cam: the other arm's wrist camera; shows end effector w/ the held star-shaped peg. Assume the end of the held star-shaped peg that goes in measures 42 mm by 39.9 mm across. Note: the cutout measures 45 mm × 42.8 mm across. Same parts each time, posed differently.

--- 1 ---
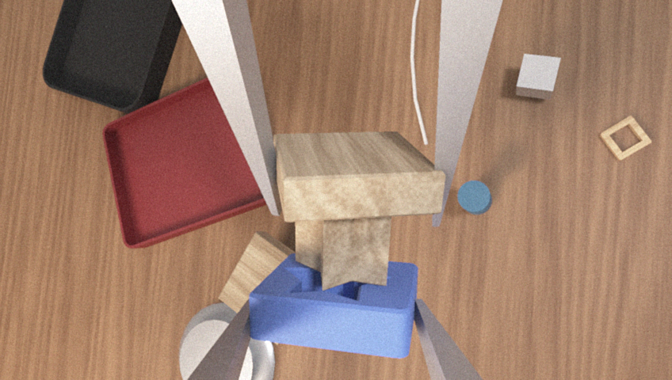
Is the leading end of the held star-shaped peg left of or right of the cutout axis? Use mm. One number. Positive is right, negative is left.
6

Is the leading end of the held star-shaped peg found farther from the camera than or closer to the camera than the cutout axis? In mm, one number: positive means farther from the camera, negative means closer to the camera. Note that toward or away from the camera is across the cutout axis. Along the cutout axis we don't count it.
4

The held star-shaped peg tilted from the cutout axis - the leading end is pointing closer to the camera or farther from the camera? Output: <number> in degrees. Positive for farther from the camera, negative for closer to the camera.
11

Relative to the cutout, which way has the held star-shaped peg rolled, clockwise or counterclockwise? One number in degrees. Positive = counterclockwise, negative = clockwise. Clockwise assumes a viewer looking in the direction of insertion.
23
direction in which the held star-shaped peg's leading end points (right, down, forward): [-0.02, 0.93, 0.38]

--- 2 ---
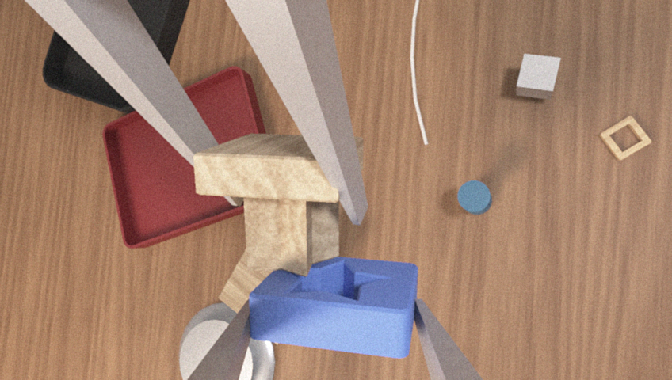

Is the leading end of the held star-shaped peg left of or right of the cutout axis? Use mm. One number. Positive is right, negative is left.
-19

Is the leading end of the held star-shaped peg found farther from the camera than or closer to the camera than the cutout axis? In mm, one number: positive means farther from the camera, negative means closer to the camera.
14

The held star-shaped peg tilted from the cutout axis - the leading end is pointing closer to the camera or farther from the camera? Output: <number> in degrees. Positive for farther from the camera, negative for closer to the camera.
4

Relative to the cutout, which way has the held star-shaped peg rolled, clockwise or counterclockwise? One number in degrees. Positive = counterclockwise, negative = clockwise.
0
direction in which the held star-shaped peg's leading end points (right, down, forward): [0.00, 0.97, 0.26]

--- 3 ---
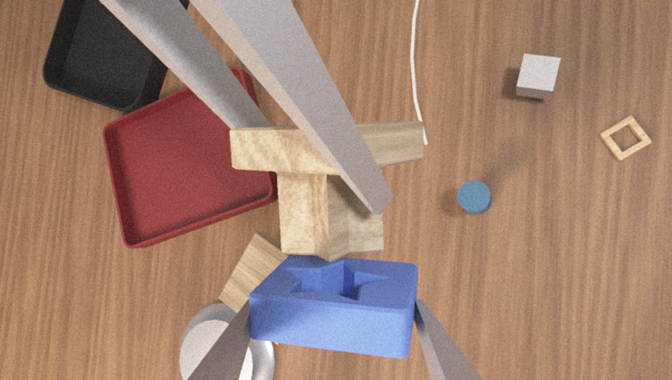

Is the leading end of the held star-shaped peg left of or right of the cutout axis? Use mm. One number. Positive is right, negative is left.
0

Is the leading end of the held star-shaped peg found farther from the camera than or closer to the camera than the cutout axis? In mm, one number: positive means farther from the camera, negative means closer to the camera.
3

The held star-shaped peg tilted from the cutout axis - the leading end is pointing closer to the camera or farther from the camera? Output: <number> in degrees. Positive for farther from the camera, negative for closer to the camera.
-2

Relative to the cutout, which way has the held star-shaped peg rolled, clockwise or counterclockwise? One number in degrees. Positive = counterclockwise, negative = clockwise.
-26
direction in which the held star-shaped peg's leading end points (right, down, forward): [0.04, 0.99, 0.16]

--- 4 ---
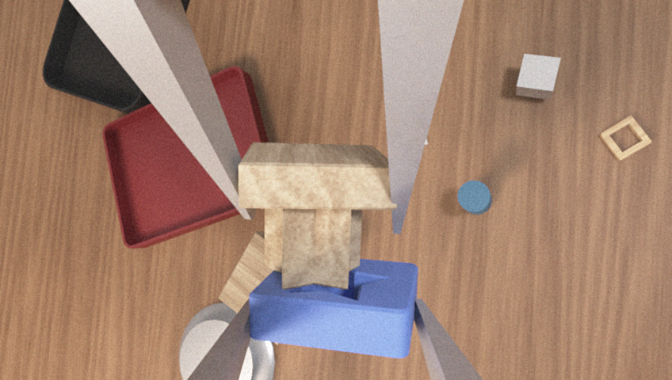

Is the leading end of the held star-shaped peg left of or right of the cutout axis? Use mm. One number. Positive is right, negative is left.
-8

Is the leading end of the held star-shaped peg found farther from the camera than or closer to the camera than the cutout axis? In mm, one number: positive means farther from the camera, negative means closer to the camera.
3

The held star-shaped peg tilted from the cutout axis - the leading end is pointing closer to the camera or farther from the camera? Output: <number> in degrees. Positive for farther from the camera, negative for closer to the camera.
2

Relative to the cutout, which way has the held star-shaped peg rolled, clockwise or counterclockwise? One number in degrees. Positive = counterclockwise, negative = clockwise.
18
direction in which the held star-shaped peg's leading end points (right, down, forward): [-0.03, 0.97, 0.23]

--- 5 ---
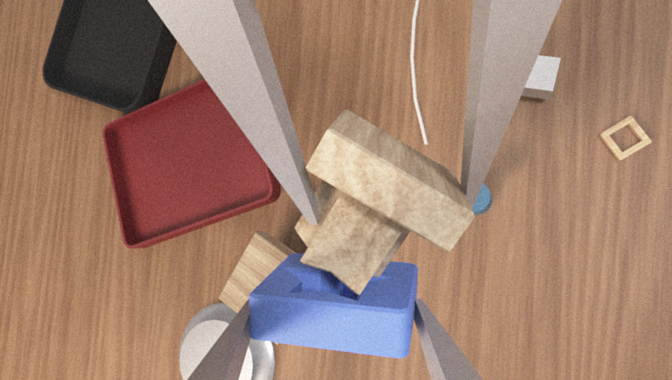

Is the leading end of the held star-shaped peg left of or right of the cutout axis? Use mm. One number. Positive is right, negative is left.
1

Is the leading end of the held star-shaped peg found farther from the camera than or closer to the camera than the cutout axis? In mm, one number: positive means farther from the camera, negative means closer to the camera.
-4

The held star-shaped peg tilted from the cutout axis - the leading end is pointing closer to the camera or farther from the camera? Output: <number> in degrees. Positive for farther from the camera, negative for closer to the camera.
9

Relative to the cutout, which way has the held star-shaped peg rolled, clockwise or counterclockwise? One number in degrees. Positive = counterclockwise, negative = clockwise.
7
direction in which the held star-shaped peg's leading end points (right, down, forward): [-0.49, 0.82, 0.30]

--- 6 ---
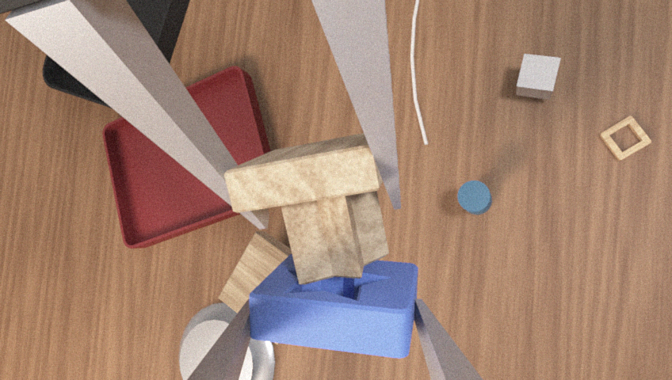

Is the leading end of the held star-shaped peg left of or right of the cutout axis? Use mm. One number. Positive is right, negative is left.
3

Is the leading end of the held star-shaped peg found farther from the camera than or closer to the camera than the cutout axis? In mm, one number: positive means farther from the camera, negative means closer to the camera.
4

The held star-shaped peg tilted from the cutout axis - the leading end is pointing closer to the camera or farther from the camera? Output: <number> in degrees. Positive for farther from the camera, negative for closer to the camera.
0

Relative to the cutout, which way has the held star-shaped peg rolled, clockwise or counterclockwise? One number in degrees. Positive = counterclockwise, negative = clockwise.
0
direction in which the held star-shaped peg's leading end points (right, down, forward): [0.20, 0.96, 0.19]

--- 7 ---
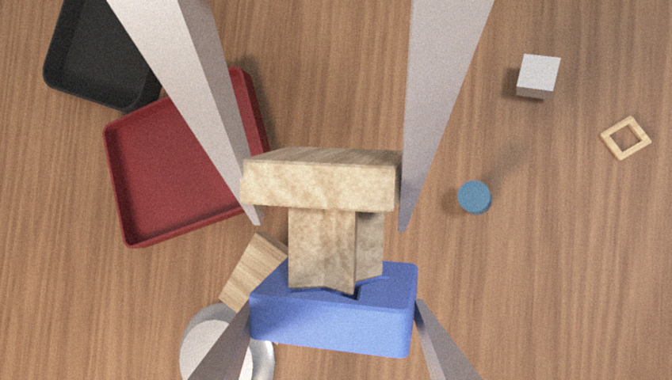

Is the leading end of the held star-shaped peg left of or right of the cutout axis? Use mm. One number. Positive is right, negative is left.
-1

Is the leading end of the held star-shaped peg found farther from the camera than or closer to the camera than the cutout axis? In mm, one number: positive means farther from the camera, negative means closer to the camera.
0

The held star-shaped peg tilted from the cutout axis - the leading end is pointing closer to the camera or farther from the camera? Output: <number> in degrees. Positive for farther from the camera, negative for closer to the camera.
0

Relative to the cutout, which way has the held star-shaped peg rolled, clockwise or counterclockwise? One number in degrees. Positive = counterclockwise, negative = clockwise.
0
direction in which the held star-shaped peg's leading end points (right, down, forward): [-0.02, 0.98, 0.19]

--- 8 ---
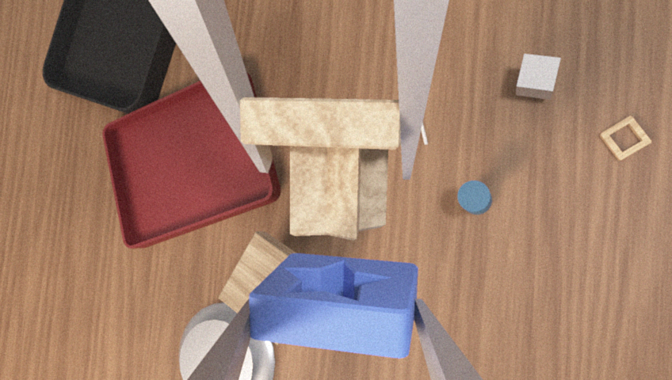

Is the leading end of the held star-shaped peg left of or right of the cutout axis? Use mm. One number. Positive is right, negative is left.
0

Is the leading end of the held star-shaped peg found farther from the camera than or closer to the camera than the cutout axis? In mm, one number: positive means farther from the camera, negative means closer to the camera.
0

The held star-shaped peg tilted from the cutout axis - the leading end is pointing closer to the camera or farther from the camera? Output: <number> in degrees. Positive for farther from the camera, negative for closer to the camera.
0

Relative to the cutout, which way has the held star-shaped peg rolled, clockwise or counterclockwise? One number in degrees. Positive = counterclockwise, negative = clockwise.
0
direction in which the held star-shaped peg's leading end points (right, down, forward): [-0.02, 0.98, 0.19]
